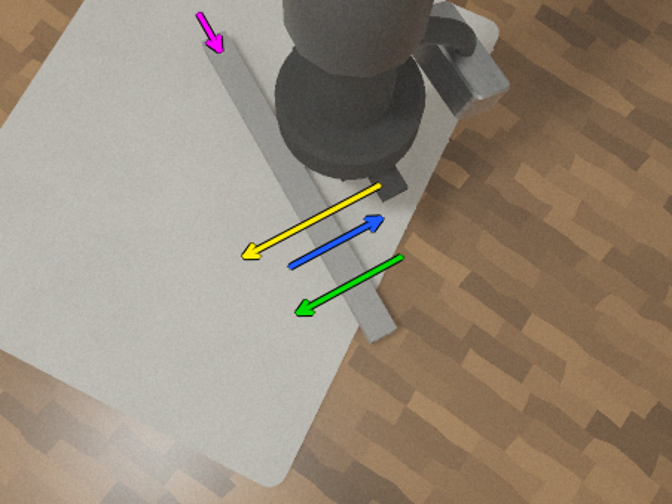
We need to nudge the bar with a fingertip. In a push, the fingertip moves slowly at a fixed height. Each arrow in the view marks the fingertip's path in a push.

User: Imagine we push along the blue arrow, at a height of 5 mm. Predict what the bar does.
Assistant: It slides, and turns counterclockwise by about 25° (seen from above).
